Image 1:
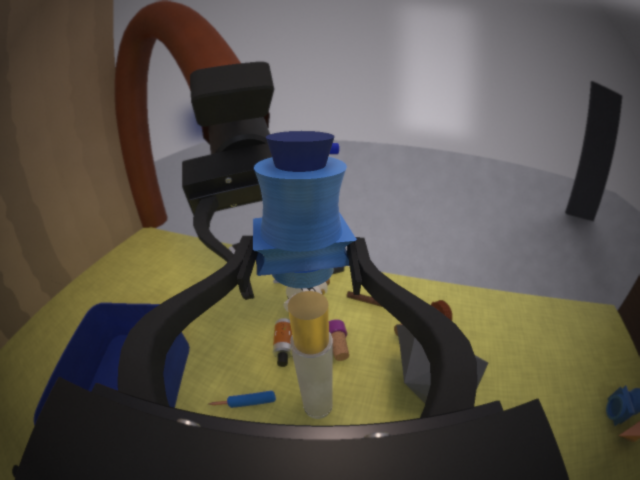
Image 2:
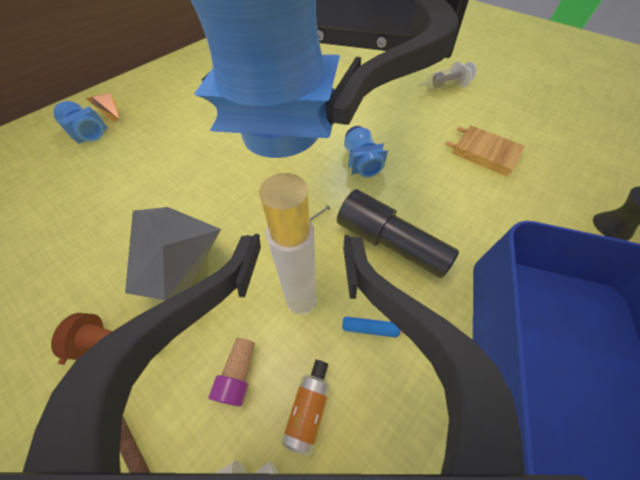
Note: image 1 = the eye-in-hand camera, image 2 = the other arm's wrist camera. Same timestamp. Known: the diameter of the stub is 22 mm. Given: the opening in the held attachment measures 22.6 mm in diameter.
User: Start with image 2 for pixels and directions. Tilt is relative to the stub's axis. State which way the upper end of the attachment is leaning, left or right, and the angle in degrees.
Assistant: Left, 3 degrees
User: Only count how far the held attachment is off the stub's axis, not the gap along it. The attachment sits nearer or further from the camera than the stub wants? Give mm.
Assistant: Further, 3 mm.
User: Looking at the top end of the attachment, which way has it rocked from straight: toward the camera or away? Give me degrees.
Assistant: Away from the camera, 2°
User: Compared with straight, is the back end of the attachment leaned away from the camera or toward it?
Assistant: Away from the camera
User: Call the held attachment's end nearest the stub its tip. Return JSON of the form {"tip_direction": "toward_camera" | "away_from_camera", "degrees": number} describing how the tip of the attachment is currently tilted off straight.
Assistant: {"tip_direction": "toward_camera", "degrees": 2}
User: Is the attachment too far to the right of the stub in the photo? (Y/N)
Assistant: Y
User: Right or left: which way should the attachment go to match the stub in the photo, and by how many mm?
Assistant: Left, 3 mm
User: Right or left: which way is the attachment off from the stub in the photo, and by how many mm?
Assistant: Right, 3 mm
